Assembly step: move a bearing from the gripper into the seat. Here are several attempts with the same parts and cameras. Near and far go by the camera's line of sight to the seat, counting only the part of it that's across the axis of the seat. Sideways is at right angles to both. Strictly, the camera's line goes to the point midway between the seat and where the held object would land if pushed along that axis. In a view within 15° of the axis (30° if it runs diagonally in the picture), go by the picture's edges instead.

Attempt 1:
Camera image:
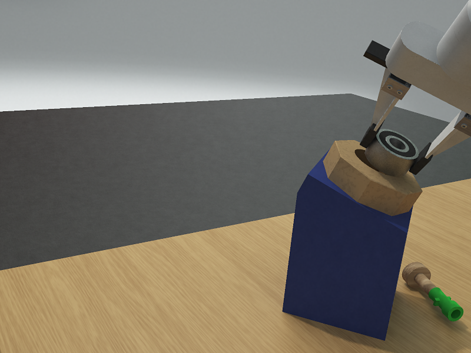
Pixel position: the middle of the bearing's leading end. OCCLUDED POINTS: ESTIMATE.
(385, 161)
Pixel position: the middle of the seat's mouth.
(375, 162)
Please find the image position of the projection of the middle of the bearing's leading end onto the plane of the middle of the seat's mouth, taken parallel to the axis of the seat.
(383, 165)

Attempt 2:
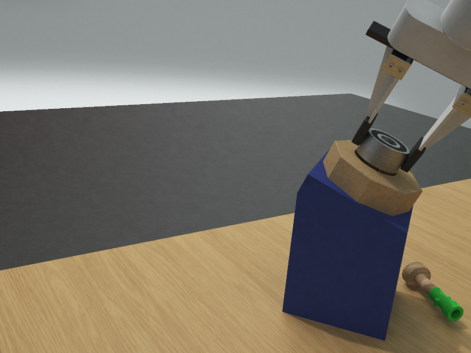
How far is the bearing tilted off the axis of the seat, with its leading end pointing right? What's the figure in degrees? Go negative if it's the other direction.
0
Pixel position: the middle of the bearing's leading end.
(377, 159)
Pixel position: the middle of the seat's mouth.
(375, 162)
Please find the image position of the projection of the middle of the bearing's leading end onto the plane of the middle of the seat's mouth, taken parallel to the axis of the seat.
(375, 162)

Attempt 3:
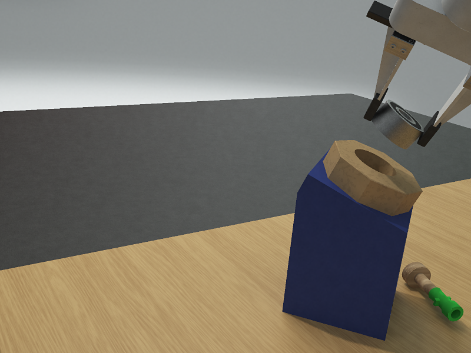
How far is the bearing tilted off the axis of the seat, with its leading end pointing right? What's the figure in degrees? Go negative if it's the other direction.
-11
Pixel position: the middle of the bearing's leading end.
(389, 132)
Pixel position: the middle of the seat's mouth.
(375, 162)
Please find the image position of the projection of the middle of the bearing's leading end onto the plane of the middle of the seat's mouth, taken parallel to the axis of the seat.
(372, 160)

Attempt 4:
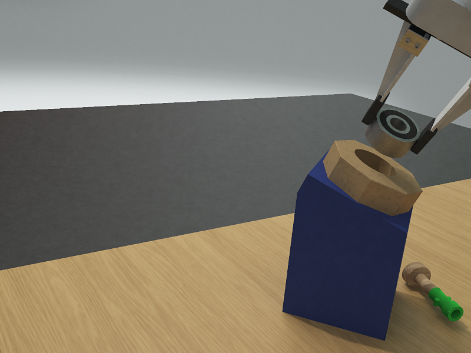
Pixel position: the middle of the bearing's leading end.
(386, 140)
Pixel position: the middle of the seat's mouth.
(375, 162)
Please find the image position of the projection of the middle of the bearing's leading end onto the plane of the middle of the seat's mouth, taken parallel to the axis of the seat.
(374, 160)

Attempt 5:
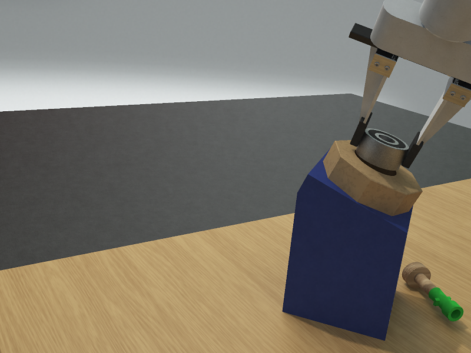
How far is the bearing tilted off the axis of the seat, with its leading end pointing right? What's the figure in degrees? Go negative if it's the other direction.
6
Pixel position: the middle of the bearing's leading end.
(377, 158)
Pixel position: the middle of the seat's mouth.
(375, 162)
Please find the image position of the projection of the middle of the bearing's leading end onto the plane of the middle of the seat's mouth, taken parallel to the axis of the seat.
(375, 161)

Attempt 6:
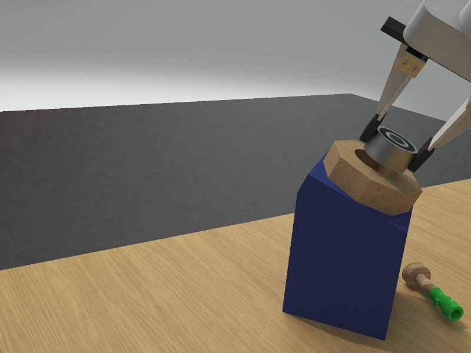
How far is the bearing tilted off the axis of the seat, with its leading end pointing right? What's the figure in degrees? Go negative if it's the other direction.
-2
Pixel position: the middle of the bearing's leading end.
(384, 158)
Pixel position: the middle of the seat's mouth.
(375, 162)
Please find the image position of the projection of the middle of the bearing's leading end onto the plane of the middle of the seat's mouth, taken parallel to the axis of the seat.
(378, 166)

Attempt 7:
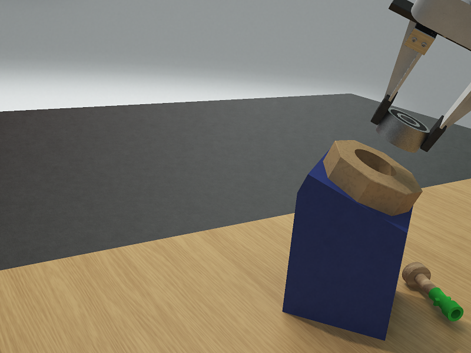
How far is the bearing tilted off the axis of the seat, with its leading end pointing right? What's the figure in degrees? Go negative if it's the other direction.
0
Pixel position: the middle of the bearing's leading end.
(396, 139)
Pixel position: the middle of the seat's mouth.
(375, 162)
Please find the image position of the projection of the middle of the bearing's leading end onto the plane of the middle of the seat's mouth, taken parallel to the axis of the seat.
(381, 162)

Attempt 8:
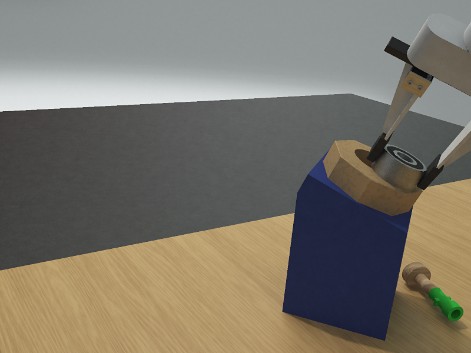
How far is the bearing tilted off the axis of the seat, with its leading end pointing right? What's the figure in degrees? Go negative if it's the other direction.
0
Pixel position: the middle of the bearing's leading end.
(392, 176)
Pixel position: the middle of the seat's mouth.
(375, 162)
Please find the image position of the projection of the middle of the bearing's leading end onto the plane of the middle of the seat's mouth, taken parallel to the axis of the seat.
(392, 176)
